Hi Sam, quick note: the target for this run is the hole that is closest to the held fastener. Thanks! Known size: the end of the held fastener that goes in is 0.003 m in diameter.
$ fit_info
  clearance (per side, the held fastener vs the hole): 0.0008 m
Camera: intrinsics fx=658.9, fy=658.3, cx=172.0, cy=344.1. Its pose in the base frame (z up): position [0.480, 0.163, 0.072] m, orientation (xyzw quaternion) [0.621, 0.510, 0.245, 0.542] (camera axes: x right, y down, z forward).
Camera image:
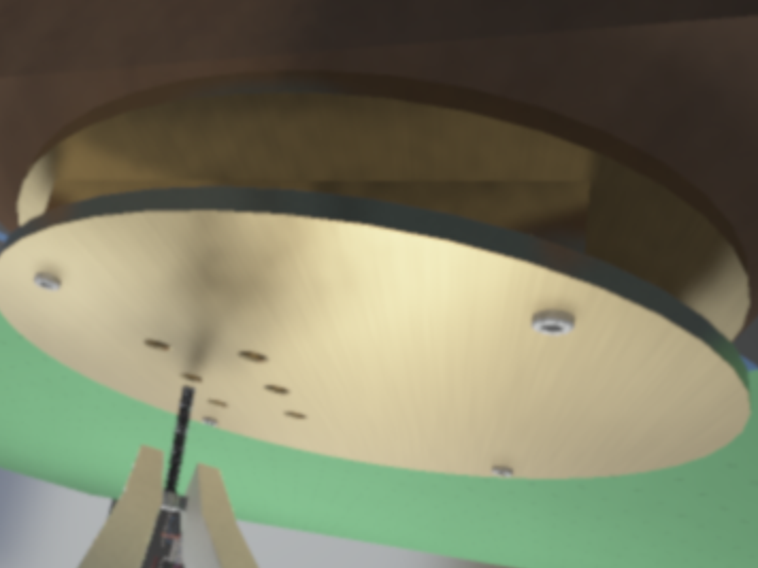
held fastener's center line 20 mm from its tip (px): (170, 488)
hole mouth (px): (191, 377)

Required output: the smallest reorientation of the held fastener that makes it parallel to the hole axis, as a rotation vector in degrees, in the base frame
[3, -2, 0]
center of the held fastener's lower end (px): (189, 387)

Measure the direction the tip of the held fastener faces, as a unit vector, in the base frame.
[-0.04, -0.06, -1.00]
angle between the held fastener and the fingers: 55.6°
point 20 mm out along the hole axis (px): (166, 476)
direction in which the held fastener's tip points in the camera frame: [0.18, -0.94, 0.28]
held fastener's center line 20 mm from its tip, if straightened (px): (163, 486)
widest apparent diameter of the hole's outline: 23 px
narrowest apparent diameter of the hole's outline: 6 px
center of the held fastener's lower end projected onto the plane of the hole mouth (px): (191, 377)

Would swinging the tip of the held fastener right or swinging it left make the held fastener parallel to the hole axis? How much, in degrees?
right, 4.0°
